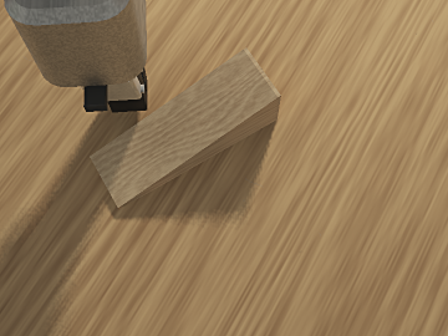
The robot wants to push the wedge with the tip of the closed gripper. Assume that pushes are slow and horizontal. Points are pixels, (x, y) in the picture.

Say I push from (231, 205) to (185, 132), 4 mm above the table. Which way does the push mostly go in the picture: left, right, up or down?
up

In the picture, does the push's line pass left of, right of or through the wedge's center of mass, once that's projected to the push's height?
Left of it

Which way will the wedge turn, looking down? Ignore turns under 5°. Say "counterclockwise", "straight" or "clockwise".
clockwise
